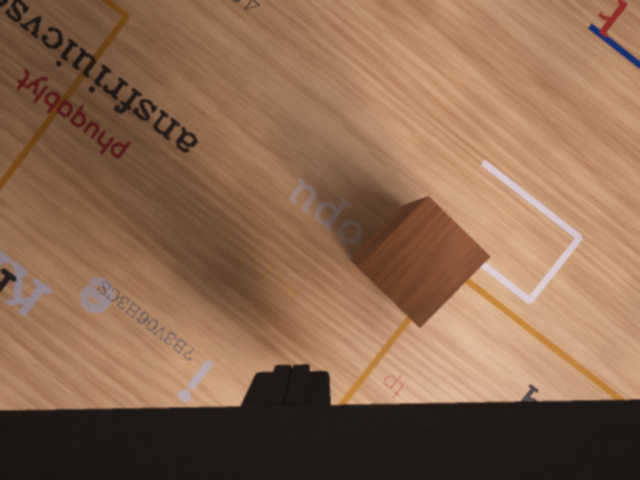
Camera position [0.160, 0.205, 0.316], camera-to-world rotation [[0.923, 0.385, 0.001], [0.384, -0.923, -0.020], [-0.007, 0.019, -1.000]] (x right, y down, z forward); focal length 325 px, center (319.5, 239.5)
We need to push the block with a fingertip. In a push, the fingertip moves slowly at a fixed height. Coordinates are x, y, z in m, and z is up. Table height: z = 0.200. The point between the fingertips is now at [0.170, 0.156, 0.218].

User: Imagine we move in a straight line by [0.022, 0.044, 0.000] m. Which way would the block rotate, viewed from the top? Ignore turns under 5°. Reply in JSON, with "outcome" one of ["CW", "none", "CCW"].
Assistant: {"outcome": "CCW"}

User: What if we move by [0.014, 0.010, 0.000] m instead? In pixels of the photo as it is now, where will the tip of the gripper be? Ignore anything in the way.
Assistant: [348, 384]
